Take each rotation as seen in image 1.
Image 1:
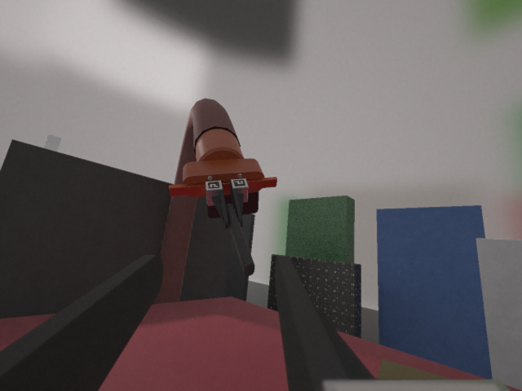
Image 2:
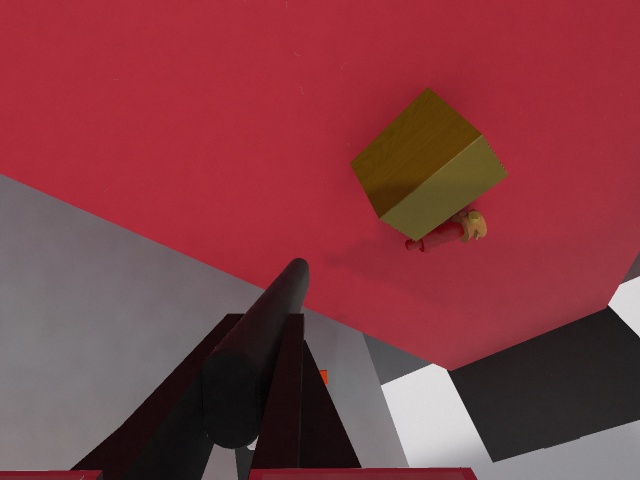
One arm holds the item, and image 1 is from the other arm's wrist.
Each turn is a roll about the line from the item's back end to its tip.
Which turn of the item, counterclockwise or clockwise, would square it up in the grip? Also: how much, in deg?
counterclockwise, 2°
